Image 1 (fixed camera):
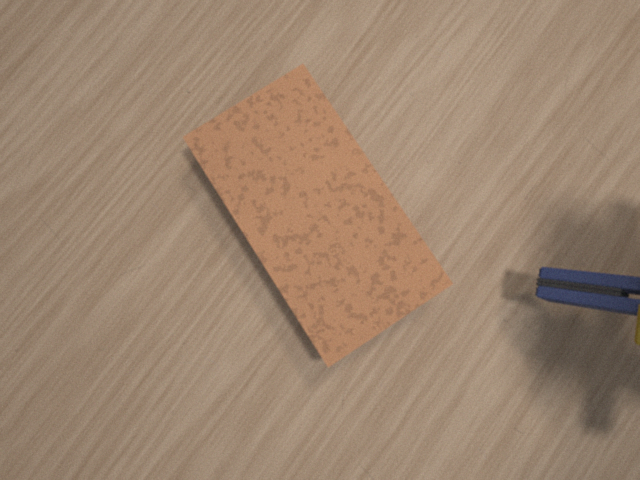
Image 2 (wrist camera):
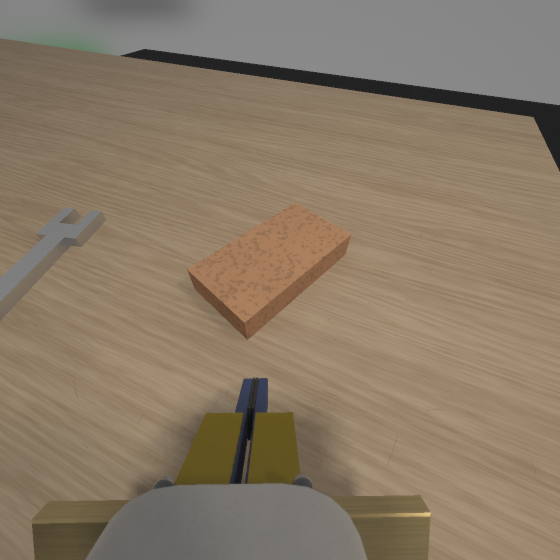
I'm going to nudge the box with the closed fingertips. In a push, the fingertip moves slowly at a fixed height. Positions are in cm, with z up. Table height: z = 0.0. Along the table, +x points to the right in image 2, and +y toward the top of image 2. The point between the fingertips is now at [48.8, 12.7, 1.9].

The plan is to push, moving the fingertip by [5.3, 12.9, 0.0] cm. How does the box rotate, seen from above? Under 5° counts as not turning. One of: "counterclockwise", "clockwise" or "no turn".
counterclockwise

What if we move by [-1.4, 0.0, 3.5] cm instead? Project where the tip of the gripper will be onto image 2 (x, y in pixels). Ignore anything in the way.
[219, 366]

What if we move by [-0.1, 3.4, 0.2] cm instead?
[257, 331]

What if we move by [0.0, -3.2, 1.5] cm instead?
[249, 459]

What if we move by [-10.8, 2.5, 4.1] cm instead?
[26, 308]

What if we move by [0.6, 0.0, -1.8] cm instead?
[268, 400]

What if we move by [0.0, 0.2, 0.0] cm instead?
[256, 387]
